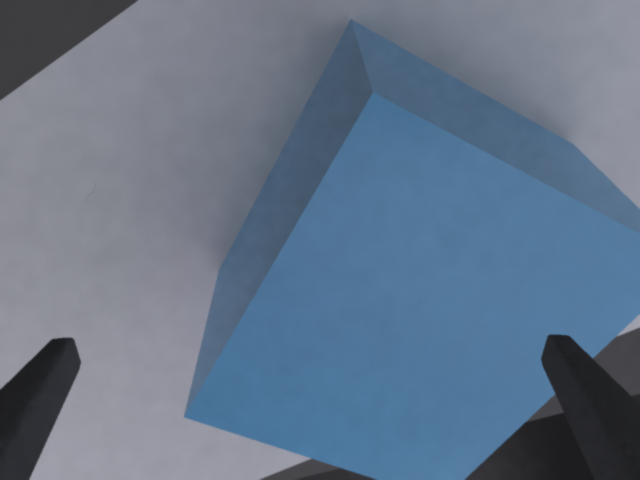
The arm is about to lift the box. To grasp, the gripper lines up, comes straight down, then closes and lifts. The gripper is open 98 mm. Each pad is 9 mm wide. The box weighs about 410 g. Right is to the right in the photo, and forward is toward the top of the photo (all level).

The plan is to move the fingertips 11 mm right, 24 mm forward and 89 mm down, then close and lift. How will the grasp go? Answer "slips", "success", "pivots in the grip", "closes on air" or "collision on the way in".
slips

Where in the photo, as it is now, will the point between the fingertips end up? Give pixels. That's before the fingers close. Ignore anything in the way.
(343, 99)

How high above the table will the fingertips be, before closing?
66 mm
